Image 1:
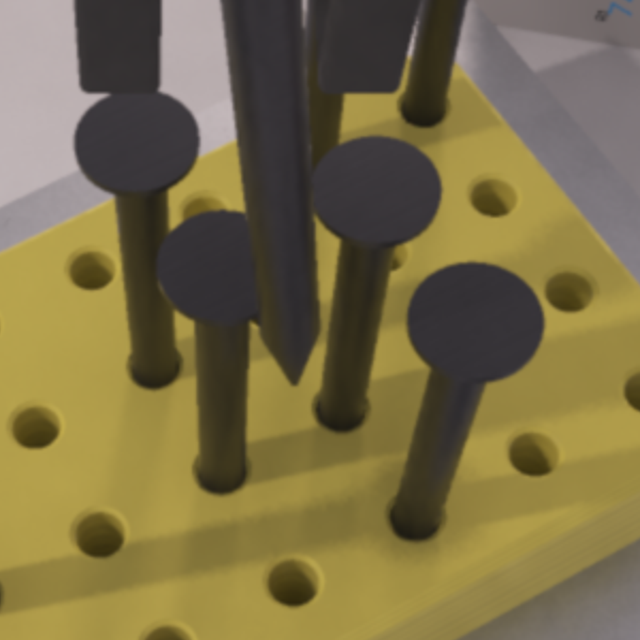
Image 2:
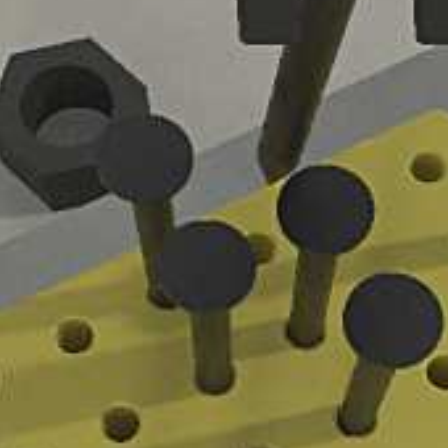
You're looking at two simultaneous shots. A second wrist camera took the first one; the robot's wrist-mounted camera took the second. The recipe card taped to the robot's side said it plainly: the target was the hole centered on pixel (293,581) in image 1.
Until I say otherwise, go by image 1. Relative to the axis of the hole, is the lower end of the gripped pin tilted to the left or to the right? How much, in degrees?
6° right
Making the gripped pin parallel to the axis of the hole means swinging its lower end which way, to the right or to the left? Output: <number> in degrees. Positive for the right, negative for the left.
-6
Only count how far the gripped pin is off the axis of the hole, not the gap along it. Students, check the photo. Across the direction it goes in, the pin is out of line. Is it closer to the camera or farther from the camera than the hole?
Farther
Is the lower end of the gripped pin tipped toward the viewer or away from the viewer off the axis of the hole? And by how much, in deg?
4° toward
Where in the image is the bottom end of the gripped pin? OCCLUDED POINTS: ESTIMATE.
[294, 383]
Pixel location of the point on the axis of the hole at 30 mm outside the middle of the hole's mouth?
[307, 470]
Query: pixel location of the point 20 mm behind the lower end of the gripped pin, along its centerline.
[283, 252]
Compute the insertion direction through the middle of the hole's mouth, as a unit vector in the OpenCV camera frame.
[0.05, 0.37, 0.93]
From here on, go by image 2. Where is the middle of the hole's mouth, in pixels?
[256, 247]
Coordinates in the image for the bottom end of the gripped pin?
[270, 183]
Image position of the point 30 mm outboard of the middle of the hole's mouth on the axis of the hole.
[260, 159]
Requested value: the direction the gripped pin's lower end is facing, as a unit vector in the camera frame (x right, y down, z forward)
[-0.14, 0.19, 0.97]
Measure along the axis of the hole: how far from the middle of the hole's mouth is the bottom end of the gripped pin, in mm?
36 mm
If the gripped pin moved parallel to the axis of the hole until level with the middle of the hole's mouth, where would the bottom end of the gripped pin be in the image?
[264, 284]
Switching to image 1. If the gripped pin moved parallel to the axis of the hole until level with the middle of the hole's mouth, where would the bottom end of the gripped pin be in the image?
[280, 528]
